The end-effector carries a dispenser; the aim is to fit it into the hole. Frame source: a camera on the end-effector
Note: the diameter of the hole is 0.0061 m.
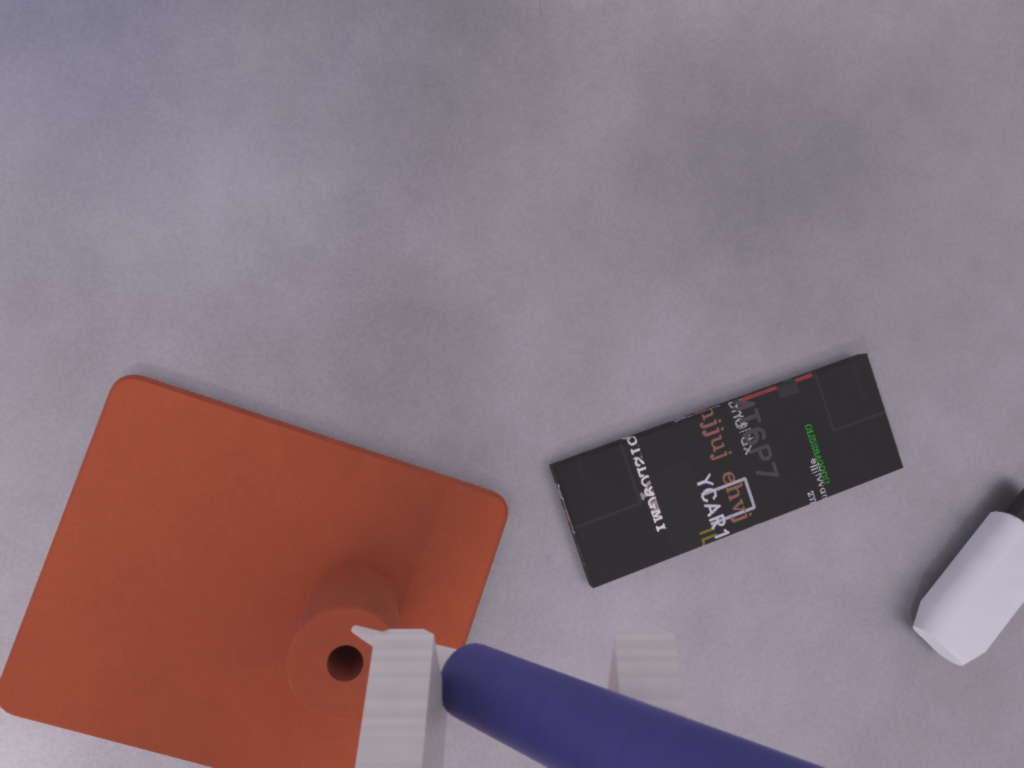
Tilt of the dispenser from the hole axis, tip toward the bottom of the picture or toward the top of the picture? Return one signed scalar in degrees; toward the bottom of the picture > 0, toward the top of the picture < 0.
3.7

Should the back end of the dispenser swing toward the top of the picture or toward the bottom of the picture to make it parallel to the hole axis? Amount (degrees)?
3.7 degrees down

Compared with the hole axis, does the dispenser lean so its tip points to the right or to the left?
Left

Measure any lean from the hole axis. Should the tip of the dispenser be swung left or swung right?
It should be swung right.

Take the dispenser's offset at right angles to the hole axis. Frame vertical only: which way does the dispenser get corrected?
Toward the bottom

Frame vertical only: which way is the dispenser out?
Toward the top

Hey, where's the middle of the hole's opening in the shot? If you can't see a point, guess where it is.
(345, 663)

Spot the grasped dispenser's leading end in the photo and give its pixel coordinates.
(355, 629)

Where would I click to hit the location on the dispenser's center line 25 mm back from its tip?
(440, 667)

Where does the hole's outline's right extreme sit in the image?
(363, 662)

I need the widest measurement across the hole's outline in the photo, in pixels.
38

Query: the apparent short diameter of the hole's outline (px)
35

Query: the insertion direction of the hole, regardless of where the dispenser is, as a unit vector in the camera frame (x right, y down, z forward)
[-0.16, 0.03, 0.99]

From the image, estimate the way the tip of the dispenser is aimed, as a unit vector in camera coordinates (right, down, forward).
[-0.54, 0.09, 0.84]

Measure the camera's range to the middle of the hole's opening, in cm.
14.6 cm

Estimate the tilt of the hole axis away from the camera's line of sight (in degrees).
17.3

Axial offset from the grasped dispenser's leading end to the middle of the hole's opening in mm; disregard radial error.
27 mm

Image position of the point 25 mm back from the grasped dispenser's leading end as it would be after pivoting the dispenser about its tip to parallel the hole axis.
(348, 694)

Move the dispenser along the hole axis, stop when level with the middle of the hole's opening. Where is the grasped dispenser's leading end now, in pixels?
(359, 585)
